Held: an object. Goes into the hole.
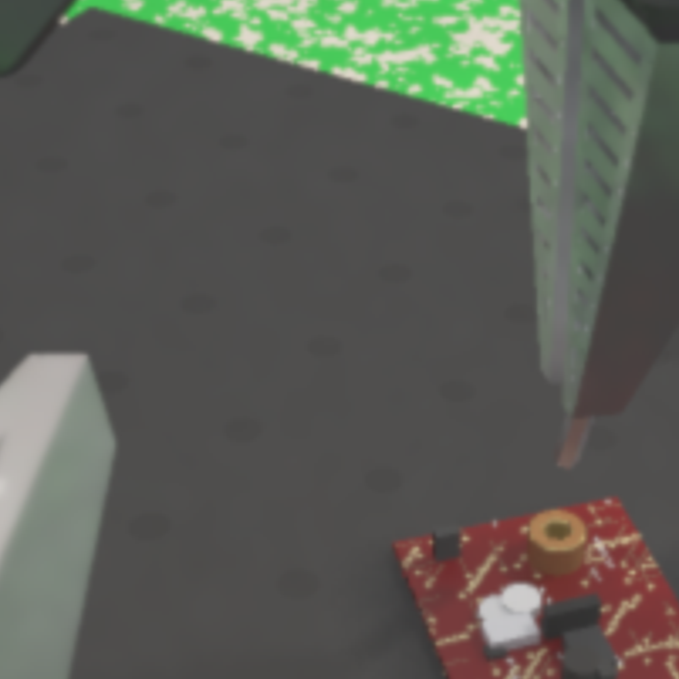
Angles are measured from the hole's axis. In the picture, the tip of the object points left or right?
left

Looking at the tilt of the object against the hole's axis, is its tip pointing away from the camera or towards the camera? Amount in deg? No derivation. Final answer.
18° away

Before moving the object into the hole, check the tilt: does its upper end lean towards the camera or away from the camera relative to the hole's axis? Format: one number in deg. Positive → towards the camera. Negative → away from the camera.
18

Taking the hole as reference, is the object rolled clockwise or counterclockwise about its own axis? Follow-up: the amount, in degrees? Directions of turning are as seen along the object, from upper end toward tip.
Unclear from this view: probably between 8° clockwise and 38° counterclockwise. A closer look or another angle would help.

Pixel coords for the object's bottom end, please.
[565, 458]

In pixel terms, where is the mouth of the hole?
[557, 529]

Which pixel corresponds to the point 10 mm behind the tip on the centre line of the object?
[575, 430]

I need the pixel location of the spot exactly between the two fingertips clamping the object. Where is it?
[580, 391]

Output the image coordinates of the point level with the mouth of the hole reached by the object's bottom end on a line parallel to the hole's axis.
[558, 528]
